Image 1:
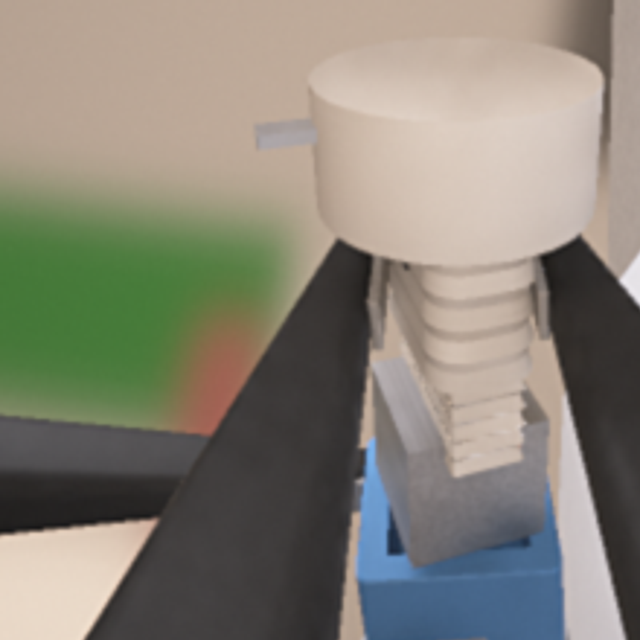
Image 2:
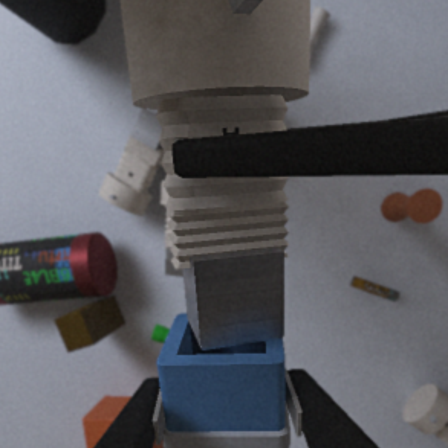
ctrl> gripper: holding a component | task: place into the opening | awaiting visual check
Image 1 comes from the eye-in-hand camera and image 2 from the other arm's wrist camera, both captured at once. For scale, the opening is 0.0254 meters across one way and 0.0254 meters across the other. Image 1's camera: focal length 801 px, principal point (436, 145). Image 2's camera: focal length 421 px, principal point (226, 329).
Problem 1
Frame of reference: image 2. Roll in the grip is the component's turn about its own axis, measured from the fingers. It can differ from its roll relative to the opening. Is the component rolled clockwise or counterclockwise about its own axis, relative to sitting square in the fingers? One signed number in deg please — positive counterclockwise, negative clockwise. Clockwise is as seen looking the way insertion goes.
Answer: 17
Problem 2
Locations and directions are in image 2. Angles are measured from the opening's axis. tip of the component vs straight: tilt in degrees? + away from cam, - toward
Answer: -3°
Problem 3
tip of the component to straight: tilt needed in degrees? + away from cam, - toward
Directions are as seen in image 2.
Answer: +3°
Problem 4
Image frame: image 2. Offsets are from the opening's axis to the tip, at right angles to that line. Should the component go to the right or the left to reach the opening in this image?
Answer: The left
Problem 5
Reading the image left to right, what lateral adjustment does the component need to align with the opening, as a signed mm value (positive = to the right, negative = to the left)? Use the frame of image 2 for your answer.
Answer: -2.9 mm
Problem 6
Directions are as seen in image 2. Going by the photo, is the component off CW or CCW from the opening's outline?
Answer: It's off 17° CCW.
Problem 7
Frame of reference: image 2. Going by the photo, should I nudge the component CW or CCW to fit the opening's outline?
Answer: Nudge it 17° CW.
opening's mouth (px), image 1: (456, 495)
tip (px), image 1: (455, 501)
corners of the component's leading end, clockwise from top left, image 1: (379, 472), (491, 444), (539, 533), (413, 569)
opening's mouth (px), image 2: (223, 334)
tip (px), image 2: (232, 329)
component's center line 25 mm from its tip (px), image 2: (228, 248)
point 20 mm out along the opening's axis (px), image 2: (219, 272)
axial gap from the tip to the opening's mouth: 1.5 mm
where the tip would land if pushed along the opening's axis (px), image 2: (233, 334)
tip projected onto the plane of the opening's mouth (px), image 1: (456, 507)
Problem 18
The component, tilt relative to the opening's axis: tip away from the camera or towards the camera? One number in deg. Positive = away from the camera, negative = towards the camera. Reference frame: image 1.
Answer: 0
